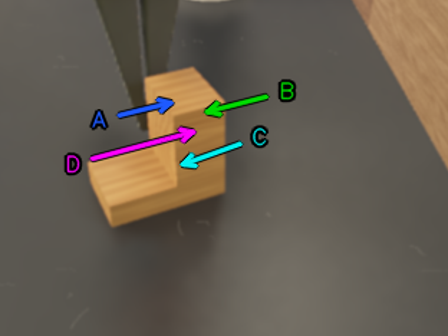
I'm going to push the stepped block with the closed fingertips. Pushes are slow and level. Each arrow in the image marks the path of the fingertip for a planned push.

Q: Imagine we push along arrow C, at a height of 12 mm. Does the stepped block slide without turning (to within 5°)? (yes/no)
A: yes
